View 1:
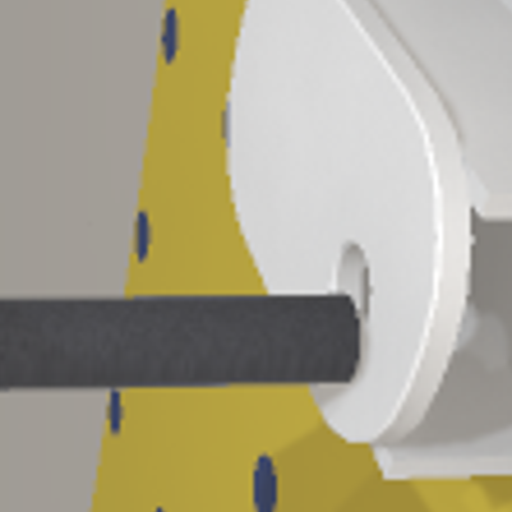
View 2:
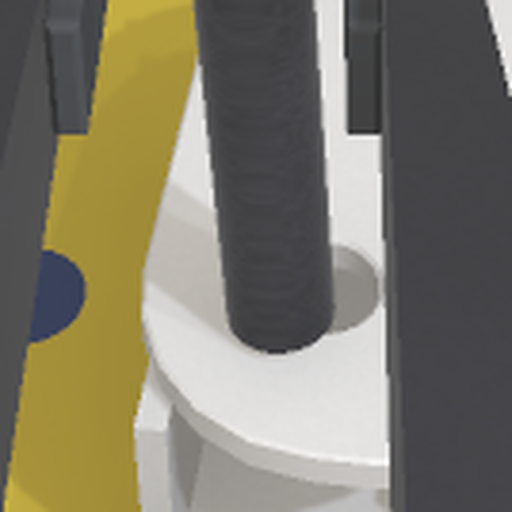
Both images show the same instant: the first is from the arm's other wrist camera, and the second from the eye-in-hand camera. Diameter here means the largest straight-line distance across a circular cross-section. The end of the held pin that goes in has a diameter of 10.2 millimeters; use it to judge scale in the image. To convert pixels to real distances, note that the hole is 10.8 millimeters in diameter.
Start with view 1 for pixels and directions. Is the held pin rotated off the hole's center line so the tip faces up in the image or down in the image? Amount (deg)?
1° up
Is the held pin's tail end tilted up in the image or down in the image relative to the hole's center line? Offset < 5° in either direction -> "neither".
neither
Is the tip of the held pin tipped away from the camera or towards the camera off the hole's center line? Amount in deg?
3° towards
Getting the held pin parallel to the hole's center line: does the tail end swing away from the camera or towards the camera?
towards
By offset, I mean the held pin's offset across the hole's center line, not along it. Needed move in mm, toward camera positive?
-1.5 mm
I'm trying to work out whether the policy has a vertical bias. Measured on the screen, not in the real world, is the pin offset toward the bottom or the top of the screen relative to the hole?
Bottom
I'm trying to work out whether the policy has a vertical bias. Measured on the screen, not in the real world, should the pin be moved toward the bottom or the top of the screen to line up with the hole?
Top
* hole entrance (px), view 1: (349, 291)
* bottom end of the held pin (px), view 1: (345, 338)
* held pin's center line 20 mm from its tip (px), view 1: (176, 341)
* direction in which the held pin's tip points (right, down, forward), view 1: [1.00, -0.01, 0.05]
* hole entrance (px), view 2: (322, 284)
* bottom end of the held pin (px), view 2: (280, 310)
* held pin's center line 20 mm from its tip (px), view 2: (267, 153)
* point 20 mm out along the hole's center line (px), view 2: (322, 135)
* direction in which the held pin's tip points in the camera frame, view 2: [0.05, 0.83, 0.55]
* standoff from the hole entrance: 1.1 mm
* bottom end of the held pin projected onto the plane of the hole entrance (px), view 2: (281, 318)
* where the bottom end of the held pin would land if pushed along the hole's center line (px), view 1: (354, 338)
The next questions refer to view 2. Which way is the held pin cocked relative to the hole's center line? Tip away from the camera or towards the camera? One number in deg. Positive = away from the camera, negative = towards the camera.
-2
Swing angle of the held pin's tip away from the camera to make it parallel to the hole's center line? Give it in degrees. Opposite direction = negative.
2
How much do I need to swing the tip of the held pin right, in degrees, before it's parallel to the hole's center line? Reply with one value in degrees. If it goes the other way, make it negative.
-3
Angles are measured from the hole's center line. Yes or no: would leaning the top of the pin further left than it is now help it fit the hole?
no
